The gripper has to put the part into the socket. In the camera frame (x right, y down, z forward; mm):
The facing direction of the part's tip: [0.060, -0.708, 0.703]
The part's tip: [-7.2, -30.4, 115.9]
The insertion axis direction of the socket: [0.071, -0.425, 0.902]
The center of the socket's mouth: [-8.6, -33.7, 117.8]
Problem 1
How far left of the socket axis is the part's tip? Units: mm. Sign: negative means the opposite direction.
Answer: -1.6

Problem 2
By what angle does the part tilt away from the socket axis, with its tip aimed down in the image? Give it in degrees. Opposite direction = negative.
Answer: -20

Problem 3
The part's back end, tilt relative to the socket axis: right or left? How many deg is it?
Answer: 0 degrees
